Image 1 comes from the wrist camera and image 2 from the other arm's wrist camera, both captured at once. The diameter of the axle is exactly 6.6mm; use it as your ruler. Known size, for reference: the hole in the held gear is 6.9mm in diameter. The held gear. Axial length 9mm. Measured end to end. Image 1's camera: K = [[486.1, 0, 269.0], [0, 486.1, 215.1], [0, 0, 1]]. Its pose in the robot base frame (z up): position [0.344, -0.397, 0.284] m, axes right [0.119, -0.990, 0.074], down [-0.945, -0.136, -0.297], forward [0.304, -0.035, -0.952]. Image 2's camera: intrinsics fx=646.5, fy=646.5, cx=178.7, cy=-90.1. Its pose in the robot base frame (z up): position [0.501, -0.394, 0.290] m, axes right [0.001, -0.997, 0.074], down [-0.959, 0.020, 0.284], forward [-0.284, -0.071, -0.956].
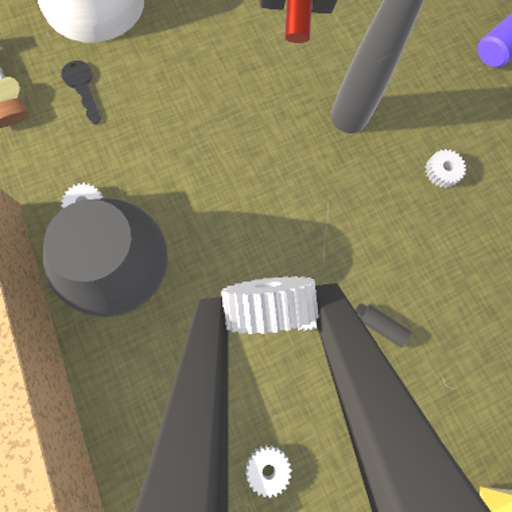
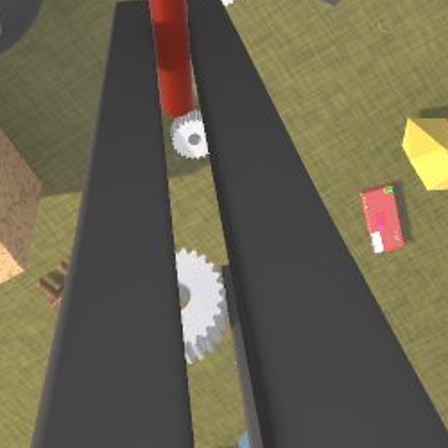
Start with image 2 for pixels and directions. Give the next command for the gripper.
Tilt the held gear's tail end 9.5° left and 2.4° towards the camera, pivoting on its leading end. Shift the held gear 5 mm right and 4 mm away from the camera. Then push it straight on.
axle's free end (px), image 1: [297, 38]
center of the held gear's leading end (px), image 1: [268, 284]
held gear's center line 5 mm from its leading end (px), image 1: [270, 304]
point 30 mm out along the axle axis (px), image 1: [291, 152]
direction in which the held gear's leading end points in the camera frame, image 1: [-0.11, -0.99, -0.02]
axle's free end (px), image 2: [177, 103]
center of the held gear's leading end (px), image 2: [177, 296]
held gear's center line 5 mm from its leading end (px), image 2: [181, 305]
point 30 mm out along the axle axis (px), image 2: [186, 194]
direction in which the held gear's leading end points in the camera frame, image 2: [-0.22, -0.79, -0.57]
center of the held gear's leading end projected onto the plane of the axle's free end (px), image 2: [155, 123]
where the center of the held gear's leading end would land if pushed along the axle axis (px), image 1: [281, 30]
